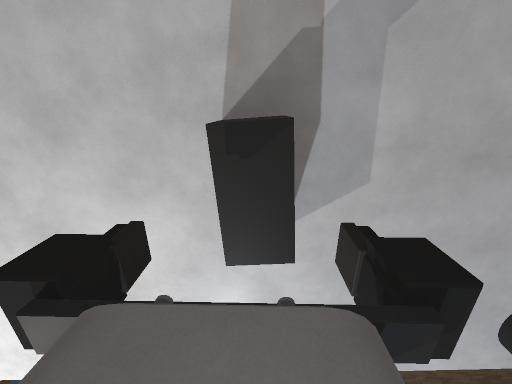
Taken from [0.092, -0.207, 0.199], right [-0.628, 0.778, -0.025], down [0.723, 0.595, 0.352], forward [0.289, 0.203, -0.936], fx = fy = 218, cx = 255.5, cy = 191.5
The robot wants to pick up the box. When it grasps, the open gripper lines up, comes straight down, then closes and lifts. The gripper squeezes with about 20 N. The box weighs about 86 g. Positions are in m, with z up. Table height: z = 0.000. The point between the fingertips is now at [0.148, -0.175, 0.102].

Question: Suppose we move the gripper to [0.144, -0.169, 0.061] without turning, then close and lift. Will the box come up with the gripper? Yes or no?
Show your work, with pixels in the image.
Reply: Open fingertips: [187, 208] and [328, 209]
Their height above the table: 0.061 m
Way in: clear.
Between the pads: nothing. They close 0.003 m short of it.
Answer: No

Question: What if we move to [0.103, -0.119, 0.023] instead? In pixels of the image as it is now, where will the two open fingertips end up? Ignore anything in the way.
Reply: [276, 190] and [391, 191]

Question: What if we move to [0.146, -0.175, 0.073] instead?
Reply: [172, 212] and [324, 213]

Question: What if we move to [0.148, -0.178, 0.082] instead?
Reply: [160, 219] and [322, 220]

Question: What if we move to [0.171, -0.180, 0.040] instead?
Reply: [166, 212] and [286, 213]

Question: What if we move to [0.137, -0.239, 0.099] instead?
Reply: [40, 145] and [252, 145]

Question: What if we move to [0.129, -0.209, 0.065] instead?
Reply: [145, 156] and [301, 157]

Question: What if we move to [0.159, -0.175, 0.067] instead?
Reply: [166, 222] and [308, 223]
